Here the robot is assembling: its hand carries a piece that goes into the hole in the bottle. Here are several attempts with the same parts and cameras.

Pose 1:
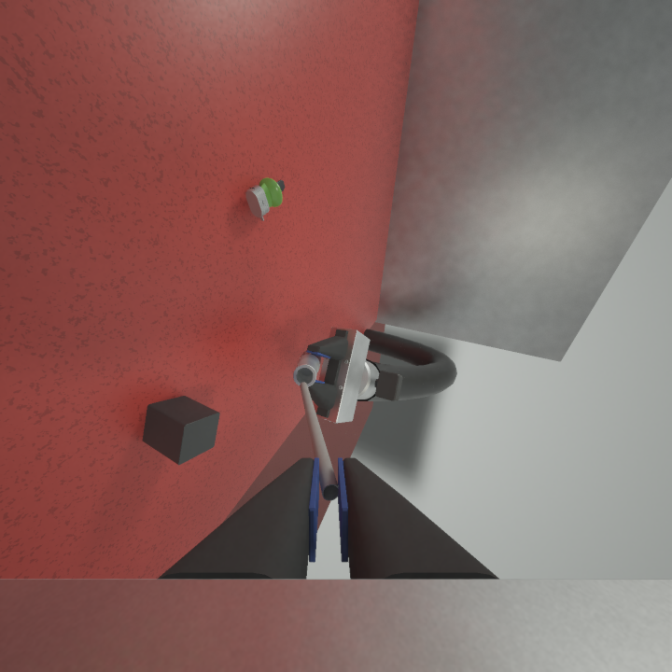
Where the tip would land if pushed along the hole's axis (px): (304, 382)
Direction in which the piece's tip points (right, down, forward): [-0.18, -0.10, 0.98]
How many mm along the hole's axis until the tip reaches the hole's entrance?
Can't tell exactly from this far: probably 0 to 17 mm. A closer look would settle it.

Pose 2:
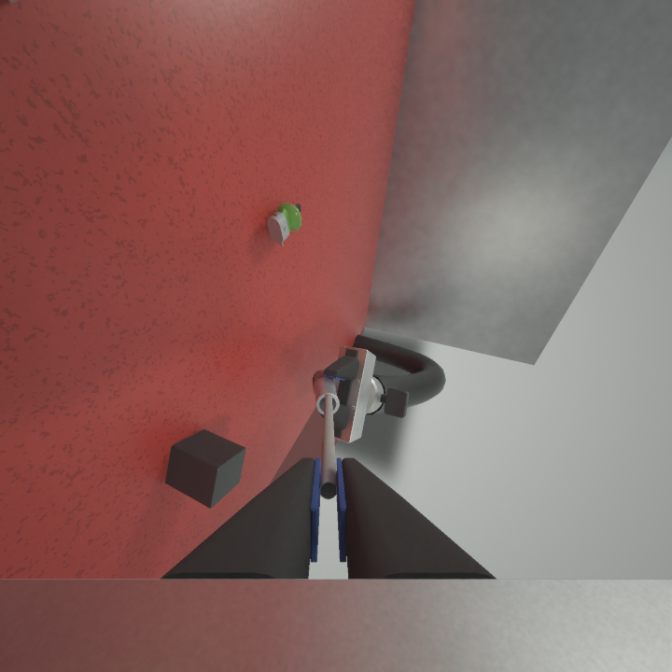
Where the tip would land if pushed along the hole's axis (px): (327, 394)
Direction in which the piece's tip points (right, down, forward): [0.00, -0.01, 1.00]
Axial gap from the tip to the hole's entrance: 7 mm
